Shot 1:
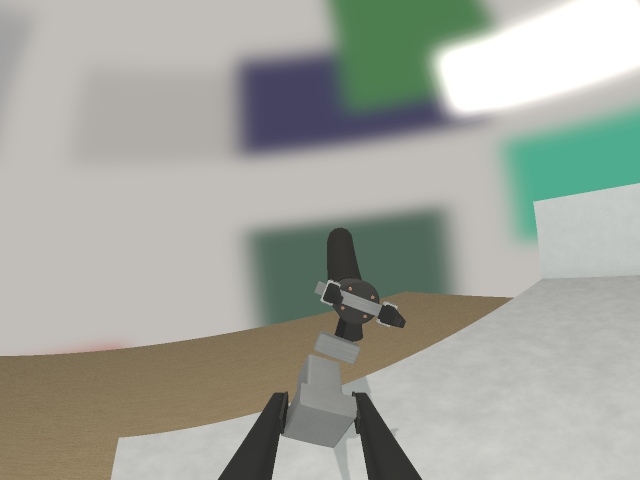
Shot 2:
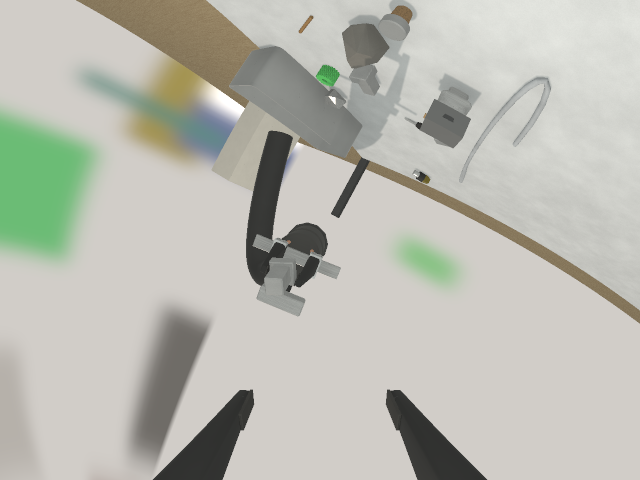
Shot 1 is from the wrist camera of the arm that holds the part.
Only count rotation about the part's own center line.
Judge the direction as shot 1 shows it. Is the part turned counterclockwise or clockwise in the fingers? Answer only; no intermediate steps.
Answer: clockwise

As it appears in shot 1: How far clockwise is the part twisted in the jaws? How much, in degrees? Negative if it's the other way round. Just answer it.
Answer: 22
